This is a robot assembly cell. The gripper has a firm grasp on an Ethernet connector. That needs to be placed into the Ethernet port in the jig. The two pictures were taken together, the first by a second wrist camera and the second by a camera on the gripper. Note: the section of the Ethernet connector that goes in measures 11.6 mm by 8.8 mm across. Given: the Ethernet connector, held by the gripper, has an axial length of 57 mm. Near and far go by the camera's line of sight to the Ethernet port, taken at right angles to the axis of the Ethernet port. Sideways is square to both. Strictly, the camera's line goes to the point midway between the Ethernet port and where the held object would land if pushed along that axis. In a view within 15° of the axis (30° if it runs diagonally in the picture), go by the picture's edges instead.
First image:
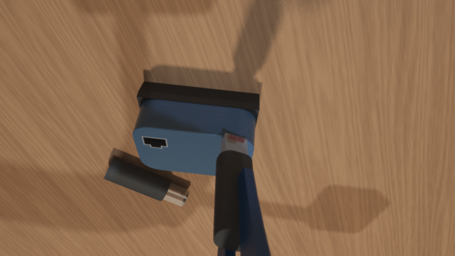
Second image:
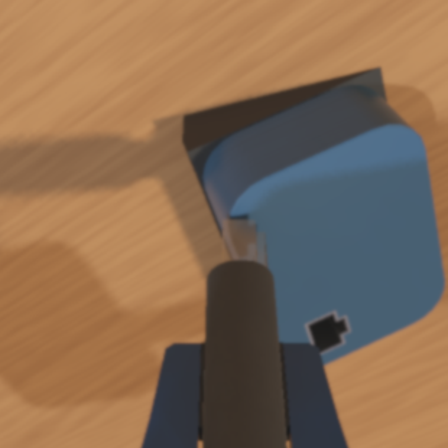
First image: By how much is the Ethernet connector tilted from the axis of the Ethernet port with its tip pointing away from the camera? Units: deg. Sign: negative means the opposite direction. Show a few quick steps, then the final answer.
If it were straight, the Ethernet connector would be seen about 57° from end-on
It's seen about 40° from end-on
Its rear end leans 57 - 40 = 17° towards the camera, so its tip points away from the camera
=> +17

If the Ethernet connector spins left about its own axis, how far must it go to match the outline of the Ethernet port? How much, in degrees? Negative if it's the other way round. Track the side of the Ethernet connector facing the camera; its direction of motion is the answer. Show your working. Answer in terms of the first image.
Across its tip, its midline runs from (223, 137) to (244, 143)
Matched to the Ethernet port, that would run from (222, 139) to (245, 140)
So it's rolled about 17° right
=> +17

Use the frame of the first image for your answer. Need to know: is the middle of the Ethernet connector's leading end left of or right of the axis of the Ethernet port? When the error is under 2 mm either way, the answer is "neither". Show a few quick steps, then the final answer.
Tip at (233, 140), Ethernet port at (154, 141)
Gap along the axis ≈ 1.2 mm
Pushed straight in, it lands at (234, 138)
Its miss has a component of 77.0 px right
Scale that way ≈ 1.93 px/mm
Offset = 77.0 / 1.93 = 39.9 mm
=> Right

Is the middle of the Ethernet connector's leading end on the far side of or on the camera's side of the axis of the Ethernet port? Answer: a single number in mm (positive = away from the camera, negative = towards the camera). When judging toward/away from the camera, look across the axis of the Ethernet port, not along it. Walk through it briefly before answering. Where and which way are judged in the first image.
The first image: tip at (233, 140), Ethernet port at (154, 141)
The second image: tip at (238, 240), Ethernet port at (325, 334)
Let g be the gap along the axis, d the offset away from the first image's camera, and s the offset to the right in the first image
s ≈ 39.9 mm
In the first image it looks -10.1 mm out along the axis: 0.86 g + 0.5 d - 0.07 s = -10.1
In the second image it looks -5.7 mm across the axis (right is positive): 0.96 d + 0.27 s = -5.7
Solving: g = 1.5 mm, d = -17.2 mm
=> -17.2
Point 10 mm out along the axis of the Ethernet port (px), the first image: (150, 157)
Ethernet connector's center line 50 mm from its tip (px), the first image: (235, 224)
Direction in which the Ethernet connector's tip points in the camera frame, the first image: [0.00, -0.61, 0.79]
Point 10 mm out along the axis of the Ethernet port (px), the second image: (342, 363)
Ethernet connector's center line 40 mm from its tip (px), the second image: (242, 393)
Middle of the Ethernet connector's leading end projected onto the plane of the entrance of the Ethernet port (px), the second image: (236, 236)

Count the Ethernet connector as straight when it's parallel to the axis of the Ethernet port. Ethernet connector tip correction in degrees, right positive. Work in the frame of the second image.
-17

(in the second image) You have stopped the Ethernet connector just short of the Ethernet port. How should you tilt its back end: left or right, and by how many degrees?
Right, 17°
